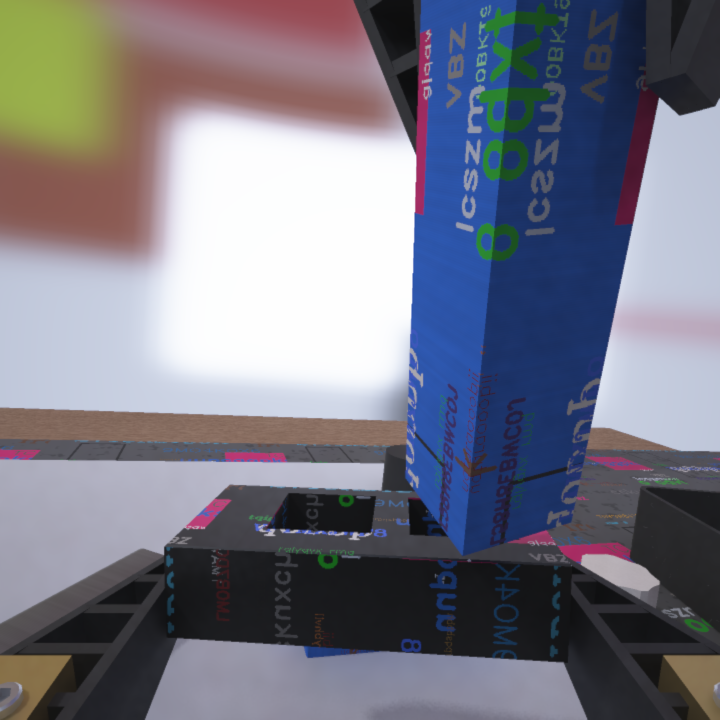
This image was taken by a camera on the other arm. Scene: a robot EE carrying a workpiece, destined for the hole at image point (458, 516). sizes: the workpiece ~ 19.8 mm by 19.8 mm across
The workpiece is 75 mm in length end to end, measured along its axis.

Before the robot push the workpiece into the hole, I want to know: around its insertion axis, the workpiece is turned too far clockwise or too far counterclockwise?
Too far counterclockwise
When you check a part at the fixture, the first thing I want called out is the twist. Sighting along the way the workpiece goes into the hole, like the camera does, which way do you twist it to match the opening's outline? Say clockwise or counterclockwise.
clockwise
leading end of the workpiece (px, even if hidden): [482, 501]
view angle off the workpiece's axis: 51°
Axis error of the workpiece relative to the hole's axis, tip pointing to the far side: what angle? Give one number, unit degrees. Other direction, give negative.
20
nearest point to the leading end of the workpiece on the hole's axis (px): [459, 463]
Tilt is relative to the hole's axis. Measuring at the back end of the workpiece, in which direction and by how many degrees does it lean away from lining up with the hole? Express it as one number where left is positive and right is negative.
-3°
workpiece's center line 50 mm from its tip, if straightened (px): [492, 202]
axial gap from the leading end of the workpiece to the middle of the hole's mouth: 12 mm
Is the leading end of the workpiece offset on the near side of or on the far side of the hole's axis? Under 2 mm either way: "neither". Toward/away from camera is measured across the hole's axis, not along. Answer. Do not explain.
near side
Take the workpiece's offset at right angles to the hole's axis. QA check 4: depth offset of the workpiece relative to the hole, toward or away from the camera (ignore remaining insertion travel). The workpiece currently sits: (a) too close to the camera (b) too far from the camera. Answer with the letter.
a
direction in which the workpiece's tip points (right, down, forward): [0.01, 0.91, 0.41]
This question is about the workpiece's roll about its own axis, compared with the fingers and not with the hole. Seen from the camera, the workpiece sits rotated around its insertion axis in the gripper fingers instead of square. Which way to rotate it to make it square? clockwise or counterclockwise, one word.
counterclockwise
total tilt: 20°
